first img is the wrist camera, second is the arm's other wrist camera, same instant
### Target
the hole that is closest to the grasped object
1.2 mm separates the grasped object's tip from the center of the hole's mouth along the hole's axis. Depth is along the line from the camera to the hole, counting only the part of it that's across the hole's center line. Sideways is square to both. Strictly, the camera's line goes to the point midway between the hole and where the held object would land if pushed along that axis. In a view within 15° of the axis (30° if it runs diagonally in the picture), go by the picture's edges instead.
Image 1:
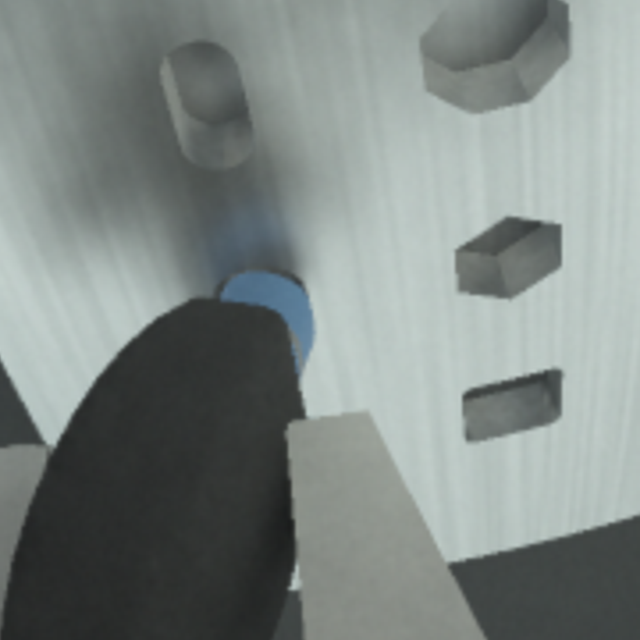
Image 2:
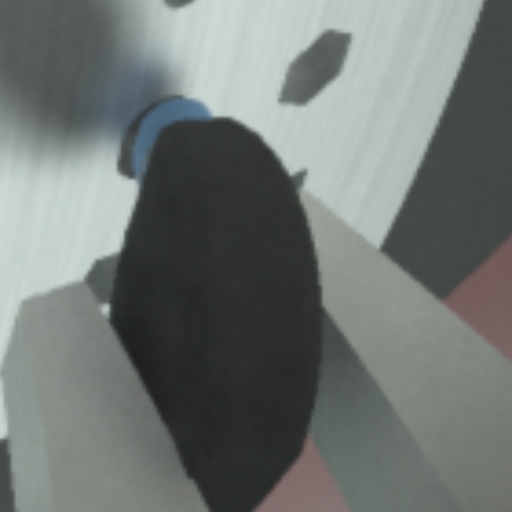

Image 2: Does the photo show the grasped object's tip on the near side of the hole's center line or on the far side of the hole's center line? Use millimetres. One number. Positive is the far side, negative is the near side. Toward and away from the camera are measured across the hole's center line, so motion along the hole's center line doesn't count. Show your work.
Image 2: tip at (171, 134), hole at (154, 138)
Image 1: tip at (271, 309), hole at (262, 310)
Let g be the gap along the axis, d the offset away from image 2's camera, and s the offset to the right in image 2
s ≈ 1.3 mm
In image 2 it looks 0.7 mm out along the axis: 0.84 g + 0.54 d = 0.7
In image 1 it looks 0.6 mm across the axis (right is positive): 0.63 d + 0.78 s = 0.6
Solving: g = 1.3 mm, d = -0.7 mm
So: -0.7
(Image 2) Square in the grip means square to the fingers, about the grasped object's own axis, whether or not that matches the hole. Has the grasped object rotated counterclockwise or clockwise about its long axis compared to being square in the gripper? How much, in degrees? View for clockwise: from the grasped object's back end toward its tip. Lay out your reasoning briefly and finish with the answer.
Across its tip, its midline runs from (137, 136) to (204, 132)
Square in the fingers, that would run from (137, 135) to (204, 132)
So it's rolled about 0°
So: 0°
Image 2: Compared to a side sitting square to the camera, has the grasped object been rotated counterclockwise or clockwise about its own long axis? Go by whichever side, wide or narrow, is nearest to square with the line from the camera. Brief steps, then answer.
Across its tip, its midline runs from (137, 136) to (204, 132)
Square to the camera, that would run from (137, 144) to (205, 123)
So it's rolled about 21° clockwise
So: clockwise
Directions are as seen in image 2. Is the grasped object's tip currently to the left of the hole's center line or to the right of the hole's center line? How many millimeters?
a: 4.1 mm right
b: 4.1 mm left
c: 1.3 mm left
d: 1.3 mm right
d
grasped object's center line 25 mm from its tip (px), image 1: (139, 628)
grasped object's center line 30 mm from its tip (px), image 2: (217, 473)
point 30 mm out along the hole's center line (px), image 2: (340, 423)
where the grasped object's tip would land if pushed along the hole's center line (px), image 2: (164, 124)
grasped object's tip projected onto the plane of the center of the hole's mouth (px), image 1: (270, 297)
